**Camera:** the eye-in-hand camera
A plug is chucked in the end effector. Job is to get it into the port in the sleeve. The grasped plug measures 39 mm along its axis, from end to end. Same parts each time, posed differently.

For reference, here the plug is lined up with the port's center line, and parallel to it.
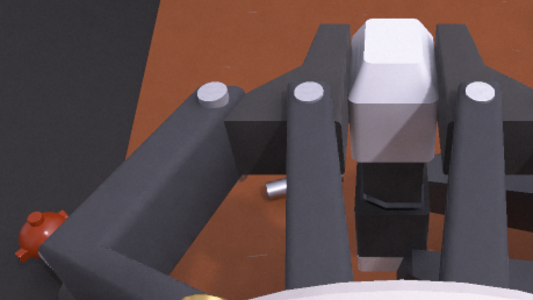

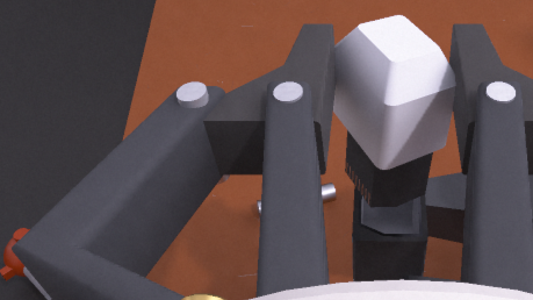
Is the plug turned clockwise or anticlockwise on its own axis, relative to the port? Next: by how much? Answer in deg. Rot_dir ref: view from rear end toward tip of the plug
31 deg anticlockwise
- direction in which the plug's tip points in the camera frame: [-0.09, 0.80, 0.59]
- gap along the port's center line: 5.9 mm

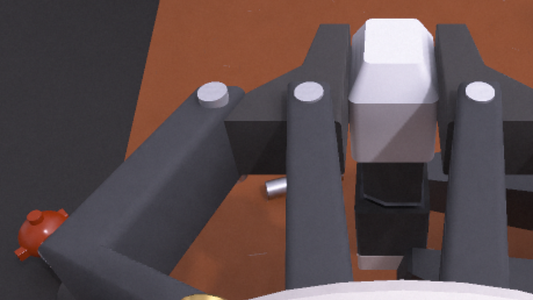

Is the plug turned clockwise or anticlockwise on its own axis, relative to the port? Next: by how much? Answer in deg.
0 deg
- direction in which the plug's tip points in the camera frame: [0.00, 0.76, 0.65]
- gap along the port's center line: 0.8 mm

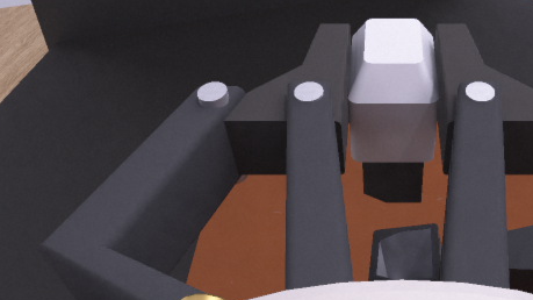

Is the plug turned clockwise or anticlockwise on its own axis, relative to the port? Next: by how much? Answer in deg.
1 deg anticlockwise
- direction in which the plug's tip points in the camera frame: [0.00, 0.76, 0.65]
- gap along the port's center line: 20.5 mm

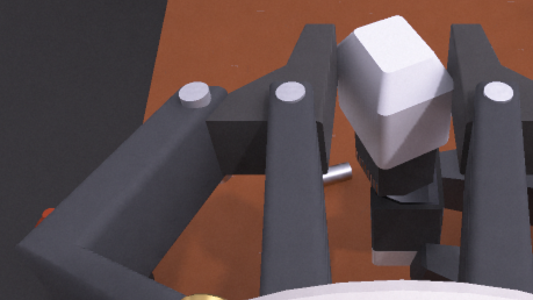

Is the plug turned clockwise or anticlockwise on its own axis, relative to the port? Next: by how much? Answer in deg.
28 deg anticlockwise
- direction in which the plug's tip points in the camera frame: [0.00, 0.72, 0.70]
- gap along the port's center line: 2.3 mm

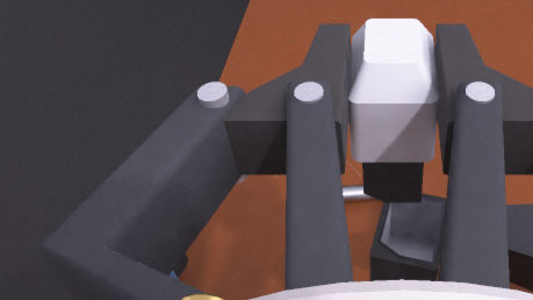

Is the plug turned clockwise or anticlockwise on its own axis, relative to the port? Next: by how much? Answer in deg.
13 deg anticlockwise
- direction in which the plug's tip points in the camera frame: [0.00, 0.76, 0.65]
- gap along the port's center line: 16.8 mm
